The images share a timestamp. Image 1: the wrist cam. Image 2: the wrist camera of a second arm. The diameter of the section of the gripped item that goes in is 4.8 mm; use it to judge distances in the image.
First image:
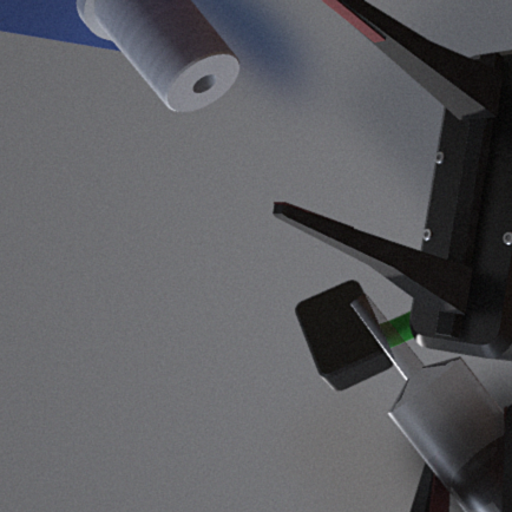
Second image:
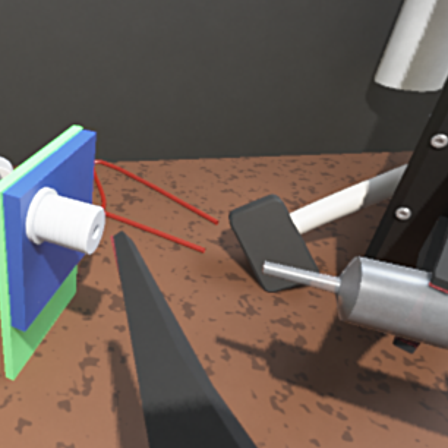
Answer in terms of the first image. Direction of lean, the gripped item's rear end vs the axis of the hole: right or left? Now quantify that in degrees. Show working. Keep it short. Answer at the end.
Leading end at (358, 298)
30 mm back along its center line: (445, 411)
If it were straight, that would be at (448, 408)
The difference has a component of 4.1 px left
At about 4.76 px/mm, that's 4.1 / 4.76 = 0.9 mm
Its rear end leans asin(0.9 / 30) = 2° that way, so its leading end points right
=> Left, 2°
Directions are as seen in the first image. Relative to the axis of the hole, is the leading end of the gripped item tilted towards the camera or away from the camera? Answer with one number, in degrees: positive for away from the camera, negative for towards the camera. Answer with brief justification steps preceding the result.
If it were straight, the gripped item would be seen about 86° from end-on
It's seen about 83° from end-on
Its rear end leans 86 - 83 = 3° towards the camera, so its leading end points away from the camera
=> +3
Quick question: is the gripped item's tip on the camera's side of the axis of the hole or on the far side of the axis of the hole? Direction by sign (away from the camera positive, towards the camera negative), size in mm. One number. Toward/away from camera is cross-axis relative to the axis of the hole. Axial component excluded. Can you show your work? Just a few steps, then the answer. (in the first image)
The first image: leading end at (358, 298), hole at (204, 84)
The second image: leading end at (263, 267), hole at (95, 231)
Let g be the gap along the axis, d the offset away from the first image's camera, and s the offset to the right in the first image
s ≈ -3.6 mm
In the first image it looks 47.3 mm out along the axis: 0.9 g + 0.44 d + 0.01 s = 47.3
In the second image it looks 52.5 mm out along the axis: 0.96 g - 0.29 d + 0.04 s = 52.5
Solving: g = 54.0 mm, d = -2.8 mm
=> -2.8
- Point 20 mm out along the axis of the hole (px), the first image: (268, 161)
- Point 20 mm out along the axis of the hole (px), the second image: (150, 247)
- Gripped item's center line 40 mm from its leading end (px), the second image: (423, 307)
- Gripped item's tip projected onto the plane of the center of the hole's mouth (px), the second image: (100, 221)
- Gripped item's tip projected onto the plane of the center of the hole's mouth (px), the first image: (185, 88)
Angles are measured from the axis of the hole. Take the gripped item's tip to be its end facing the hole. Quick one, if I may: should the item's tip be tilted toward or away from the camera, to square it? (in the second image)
Away
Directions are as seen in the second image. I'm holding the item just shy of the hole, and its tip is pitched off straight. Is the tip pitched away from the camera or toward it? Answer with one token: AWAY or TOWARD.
TOWARD
